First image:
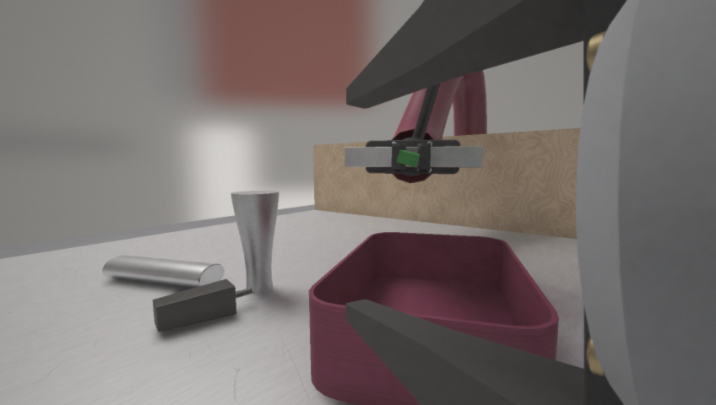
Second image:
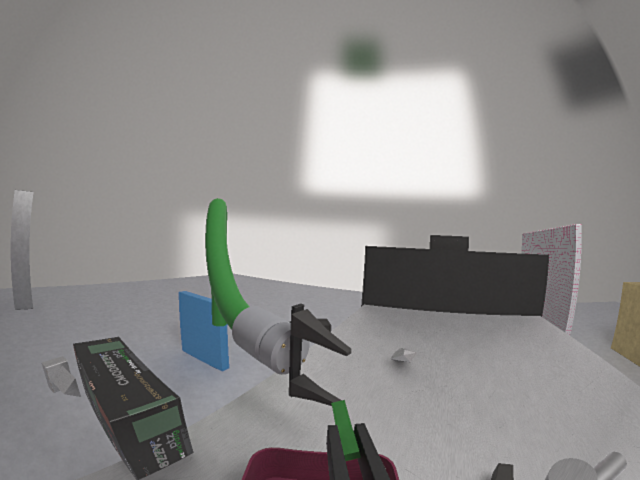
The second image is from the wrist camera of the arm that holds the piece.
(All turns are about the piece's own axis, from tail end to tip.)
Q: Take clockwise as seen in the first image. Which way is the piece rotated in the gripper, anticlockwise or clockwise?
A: Clockwise
